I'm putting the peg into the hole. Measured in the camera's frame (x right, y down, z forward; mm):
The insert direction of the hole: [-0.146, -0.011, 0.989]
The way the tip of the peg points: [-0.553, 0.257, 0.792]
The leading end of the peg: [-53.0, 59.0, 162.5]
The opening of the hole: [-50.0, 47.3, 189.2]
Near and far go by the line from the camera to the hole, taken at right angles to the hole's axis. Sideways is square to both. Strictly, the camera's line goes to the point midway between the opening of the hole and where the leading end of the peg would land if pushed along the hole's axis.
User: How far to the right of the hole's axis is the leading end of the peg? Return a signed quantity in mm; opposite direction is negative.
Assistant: -1.5

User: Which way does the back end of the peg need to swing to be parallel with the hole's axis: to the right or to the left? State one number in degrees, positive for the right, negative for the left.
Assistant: -16

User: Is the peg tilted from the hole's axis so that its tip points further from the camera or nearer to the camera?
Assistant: further

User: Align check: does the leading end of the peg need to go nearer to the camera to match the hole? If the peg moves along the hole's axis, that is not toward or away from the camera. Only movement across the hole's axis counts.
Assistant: yes
